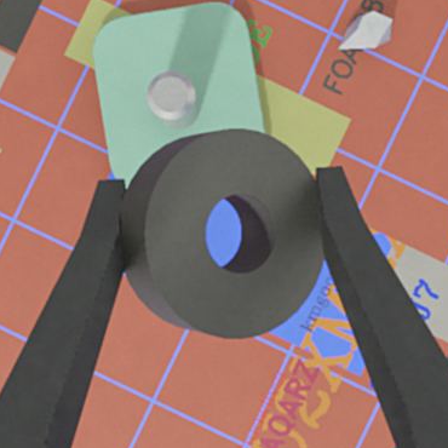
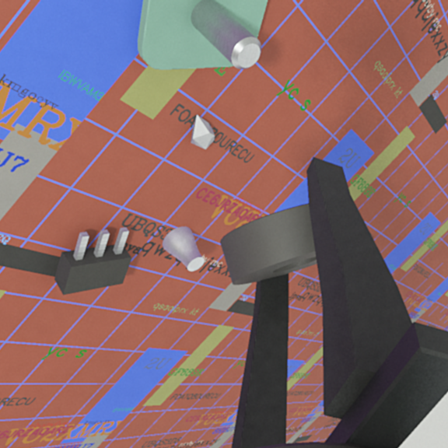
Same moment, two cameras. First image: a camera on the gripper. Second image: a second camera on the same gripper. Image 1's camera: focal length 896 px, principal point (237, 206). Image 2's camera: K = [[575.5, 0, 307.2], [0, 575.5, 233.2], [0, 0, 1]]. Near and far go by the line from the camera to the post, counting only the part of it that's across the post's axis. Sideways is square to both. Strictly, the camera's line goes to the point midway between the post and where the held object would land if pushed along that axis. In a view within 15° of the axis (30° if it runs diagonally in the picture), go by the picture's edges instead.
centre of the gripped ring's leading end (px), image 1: (208, 232)
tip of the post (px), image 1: (170, 94)
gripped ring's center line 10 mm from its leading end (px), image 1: (231, 233)
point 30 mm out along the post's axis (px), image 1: (161, 80)
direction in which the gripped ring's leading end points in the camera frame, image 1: [-0.50, 0.01, 0.87]
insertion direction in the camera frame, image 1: [0.00, 0.00, 1.00]
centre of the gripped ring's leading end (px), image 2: (283, 222)
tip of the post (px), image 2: (249, 55)
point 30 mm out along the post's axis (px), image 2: (289, 93)
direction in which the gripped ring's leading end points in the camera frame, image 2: [-0.30, -0.94, 0.14]
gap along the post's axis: 87.8 mm
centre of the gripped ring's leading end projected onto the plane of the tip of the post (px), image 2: (156, 78)
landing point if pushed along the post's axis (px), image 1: (218, 225)
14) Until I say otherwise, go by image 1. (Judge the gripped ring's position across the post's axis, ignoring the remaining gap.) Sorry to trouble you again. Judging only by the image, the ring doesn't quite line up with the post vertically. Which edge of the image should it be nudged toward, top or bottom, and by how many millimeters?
Top, 40.9 mm
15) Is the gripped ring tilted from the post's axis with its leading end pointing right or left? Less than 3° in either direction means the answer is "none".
left
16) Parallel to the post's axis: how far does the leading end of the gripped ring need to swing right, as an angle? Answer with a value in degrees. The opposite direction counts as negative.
30
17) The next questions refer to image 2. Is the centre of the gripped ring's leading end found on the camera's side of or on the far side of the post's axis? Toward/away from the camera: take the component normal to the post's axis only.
camera's side
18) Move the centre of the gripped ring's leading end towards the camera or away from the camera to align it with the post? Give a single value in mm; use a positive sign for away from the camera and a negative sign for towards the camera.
27.5
